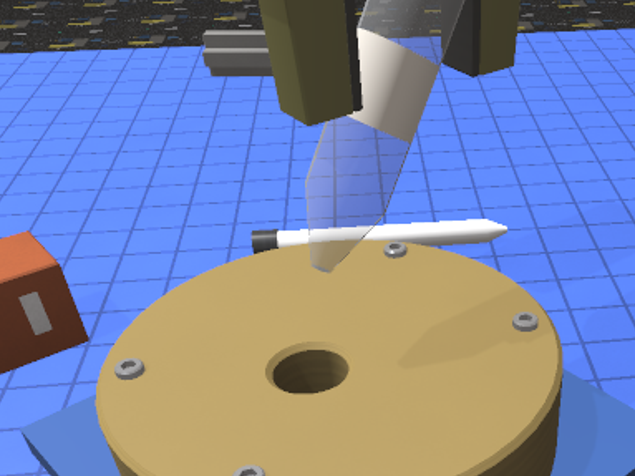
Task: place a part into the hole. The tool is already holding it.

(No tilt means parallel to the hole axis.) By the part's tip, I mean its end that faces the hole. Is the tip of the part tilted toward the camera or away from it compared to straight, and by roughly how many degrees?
Toward the camera, 17°
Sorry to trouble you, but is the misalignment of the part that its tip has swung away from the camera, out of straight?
No
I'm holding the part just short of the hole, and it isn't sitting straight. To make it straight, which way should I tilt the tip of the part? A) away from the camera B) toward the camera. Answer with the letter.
A
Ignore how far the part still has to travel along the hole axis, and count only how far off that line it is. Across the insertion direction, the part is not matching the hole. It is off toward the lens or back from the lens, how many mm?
Toward the lens, 11.4 mm.
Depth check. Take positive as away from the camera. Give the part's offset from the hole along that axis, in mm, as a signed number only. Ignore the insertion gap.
-11.4
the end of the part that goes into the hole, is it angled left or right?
left
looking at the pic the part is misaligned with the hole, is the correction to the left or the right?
to the left
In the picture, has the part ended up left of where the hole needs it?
No
